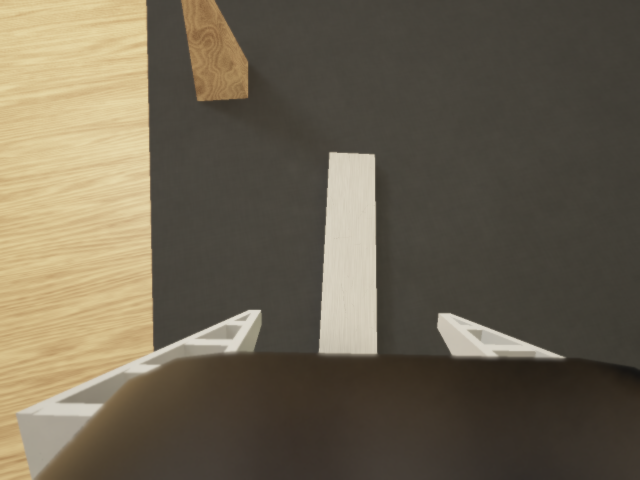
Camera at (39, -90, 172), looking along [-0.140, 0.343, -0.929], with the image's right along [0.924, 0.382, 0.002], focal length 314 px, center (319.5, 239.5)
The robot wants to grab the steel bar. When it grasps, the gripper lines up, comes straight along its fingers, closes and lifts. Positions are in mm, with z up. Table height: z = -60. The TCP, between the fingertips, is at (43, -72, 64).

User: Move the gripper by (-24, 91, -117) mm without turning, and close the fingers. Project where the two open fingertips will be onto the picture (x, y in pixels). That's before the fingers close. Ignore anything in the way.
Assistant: (309, 218) and (385, 219)

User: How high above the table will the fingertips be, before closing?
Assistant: 7 mm

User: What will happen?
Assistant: It's held firmly, and lifts cleanly.

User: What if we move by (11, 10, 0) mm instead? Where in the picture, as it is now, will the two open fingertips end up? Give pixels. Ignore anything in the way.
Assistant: (303, 303) and (477, 306)

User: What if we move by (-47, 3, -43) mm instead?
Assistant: (193, 287) and (315, 289)

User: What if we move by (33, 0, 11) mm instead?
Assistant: (354, 355) and (559, 359)

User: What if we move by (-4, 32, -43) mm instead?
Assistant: (296, 267) and (415, 269)

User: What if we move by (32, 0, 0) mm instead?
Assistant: (349, 355) and (534, 359)

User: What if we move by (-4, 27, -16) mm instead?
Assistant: (286, 258) and (430, 260)

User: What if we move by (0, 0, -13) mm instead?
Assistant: (267, 322) and (425, 325)

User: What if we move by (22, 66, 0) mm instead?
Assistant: (383, 184) and (533, 186)
